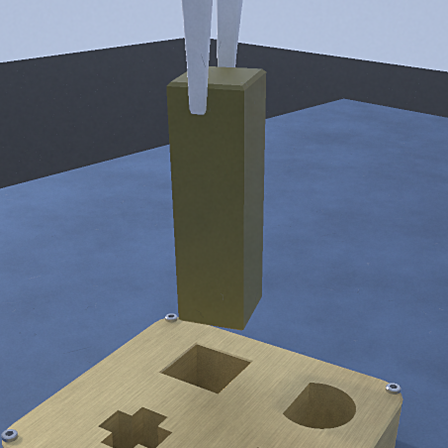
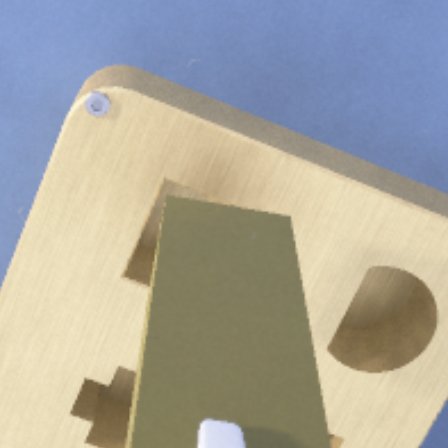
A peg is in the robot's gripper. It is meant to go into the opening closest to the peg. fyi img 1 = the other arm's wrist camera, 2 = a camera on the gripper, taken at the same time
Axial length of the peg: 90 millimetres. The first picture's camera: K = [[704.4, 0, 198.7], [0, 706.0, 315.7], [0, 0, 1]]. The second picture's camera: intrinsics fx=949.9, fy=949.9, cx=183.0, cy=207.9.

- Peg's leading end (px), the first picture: (221, 310)
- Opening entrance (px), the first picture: (206, 366)
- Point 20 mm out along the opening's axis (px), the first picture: (207, 323)
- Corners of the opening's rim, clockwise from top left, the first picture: (160, 372), (196, 342), (251, 361), (218, 392)
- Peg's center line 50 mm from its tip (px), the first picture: (219, 190)
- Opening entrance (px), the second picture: (195, 250)
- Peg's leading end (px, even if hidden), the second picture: (216, 258)
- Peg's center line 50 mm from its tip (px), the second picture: (216, 391)
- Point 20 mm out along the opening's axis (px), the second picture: (195, 285)
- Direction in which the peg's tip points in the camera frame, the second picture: [0.04, -0.38, 0.92]
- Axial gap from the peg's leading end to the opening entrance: 22.3 mm
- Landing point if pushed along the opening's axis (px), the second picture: (214, 221)
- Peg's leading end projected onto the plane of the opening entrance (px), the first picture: (220, 358)
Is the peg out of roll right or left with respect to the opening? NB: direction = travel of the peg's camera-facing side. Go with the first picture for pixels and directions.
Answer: Right
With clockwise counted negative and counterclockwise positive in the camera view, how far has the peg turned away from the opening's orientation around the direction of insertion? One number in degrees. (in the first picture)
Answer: +13°
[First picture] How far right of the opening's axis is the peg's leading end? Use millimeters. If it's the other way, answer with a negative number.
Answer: 5.5
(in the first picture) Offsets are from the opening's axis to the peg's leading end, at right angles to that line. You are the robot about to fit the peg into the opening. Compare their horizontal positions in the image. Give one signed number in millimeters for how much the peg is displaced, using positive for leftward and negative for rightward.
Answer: -5.5 mm
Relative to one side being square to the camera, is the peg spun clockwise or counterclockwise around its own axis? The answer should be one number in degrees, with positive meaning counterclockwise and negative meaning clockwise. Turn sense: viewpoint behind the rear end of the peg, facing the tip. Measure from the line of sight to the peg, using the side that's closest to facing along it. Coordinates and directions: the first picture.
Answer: -19
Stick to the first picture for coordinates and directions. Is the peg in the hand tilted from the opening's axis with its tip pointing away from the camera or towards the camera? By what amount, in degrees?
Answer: Away, 2 degrees
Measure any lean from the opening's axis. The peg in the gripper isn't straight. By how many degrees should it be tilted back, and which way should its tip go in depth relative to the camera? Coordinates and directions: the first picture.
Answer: 2°, tip toward the camera
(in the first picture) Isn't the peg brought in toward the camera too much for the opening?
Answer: No
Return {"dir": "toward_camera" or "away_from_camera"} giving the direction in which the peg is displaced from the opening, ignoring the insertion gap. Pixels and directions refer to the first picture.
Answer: {"dir": "away_from_camera"}
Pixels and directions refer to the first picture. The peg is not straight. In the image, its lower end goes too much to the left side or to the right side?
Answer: right
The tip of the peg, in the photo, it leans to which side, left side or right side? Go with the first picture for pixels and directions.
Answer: right
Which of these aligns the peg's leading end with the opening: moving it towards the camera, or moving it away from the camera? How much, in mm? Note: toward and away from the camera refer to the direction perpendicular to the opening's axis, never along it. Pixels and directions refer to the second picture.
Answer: Away, 7.0 mm
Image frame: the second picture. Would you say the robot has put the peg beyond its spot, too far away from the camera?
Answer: No
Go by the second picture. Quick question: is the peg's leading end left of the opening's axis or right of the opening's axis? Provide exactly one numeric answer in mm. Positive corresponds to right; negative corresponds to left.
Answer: 4.7
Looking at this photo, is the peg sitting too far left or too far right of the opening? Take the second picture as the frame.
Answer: It's sitting too far right.
